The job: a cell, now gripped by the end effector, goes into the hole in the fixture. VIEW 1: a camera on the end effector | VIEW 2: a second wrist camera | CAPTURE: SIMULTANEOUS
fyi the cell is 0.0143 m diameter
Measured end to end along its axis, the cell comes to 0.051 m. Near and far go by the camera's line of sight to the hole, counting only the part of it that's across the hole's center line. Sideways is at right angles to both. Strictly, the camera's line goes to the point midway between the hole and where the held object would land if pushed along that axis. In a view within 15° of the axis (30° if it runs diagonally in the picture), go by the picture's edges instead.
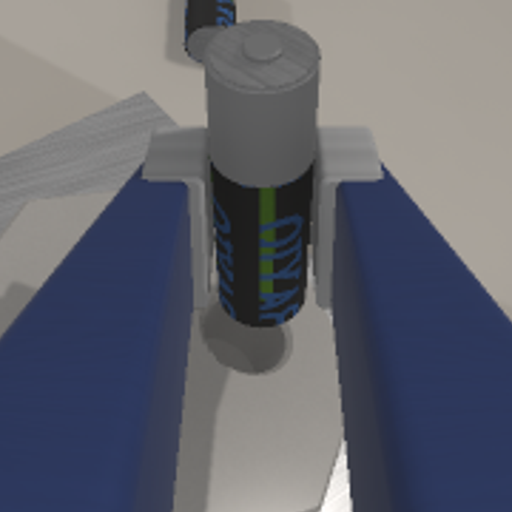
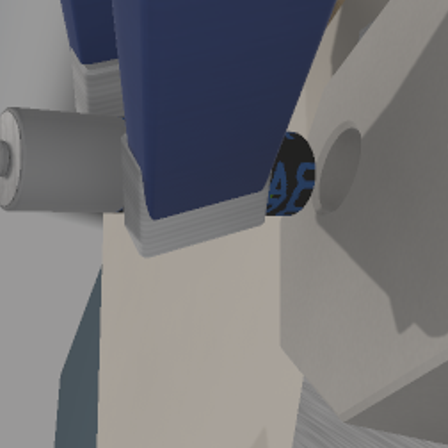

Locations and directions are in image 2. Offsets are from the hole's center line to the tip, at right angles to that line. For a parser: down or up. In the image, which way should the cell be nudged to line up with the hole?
up

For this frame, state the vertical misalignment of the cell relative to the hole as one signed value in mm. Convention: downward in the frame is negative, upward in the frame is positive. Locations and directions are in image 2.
-3.0 mm

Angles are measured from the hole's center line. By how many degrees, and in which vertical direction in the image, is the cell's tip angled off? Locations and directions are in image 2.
10.0° up

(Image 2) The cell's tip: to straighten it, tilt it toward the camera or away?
Toward, by 19.2°.

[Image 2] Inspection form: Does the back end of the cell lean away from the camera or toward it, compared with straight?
The back end leans 19.2° toward the camera.

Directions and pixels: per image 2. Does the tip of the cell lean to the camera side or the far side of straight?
It leans to the far side, by 19.2°.

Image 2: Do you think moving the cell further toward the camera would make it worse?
No
